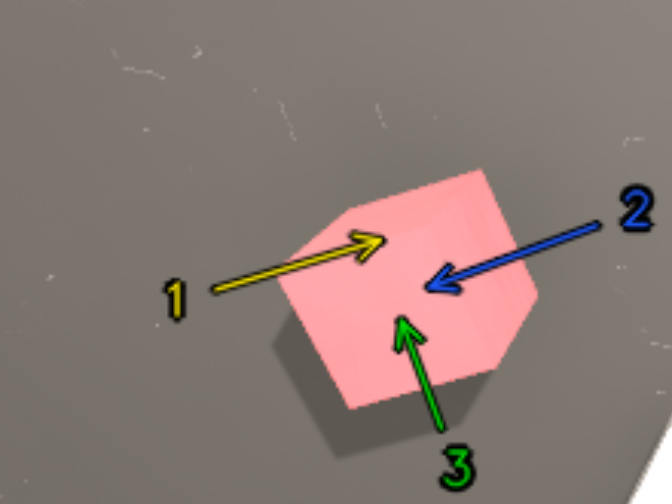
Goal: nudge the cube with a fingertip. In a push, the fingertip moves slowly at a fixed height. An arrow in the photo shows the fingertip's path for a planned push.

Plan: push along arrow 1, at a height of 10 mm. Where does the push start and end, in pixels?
From (215, 289) to (380, 240)

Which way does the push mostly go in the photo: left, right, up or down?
right

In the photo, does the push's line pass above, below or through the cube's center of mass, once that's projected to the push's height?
Above it

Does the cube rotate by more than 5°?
Yes
